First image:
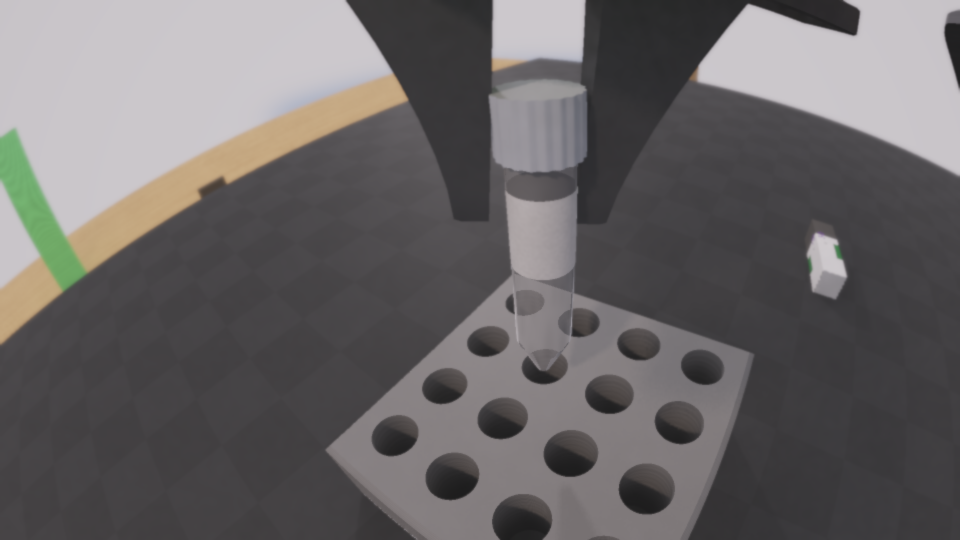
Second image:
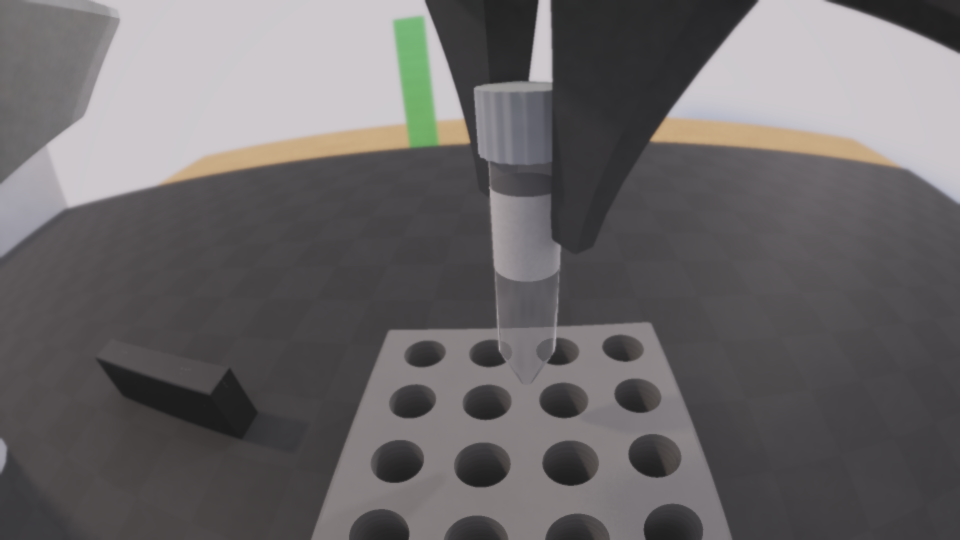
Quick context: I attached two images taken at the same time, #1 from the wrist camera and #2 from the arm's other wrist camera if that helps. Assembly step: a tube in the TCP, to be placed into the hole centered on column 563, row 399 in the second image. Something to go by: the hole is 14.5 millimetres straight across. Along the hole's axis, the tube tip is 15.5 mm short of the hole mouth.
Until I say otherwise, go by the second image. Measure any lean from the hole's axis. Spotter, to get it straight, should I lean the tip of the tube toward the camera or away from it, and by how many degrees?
Toward the camera, 2.8°
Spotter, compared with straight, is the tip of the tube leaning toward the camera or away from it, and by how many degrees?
Away from the camera, 2.8°
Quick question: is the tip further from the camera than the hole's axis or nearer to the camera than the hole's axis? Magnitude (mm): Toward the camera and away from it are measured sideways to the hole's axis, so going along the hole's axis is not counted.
8 mm nearer
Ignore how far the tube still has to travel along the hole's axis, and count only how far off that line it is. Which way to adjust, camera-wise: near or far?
Far.
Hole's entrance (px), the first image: [544, 366]
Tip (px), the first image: [543, 366]
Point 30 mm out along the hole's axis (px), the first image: [539, 291]
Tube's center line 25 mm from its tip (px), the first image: [543, 293]
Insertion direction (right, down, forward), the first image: [0.15, 0.80, 0.58]
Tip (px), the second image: [526, 380]
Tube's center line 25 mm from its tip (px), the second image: [527, 300]
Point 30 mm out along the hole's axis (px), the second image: [569, 315]
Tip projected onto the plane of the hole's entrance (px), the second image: [526, 419]
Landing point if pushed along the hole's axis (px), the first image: [545, 400]
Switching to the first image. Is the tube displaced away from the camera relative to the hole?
No
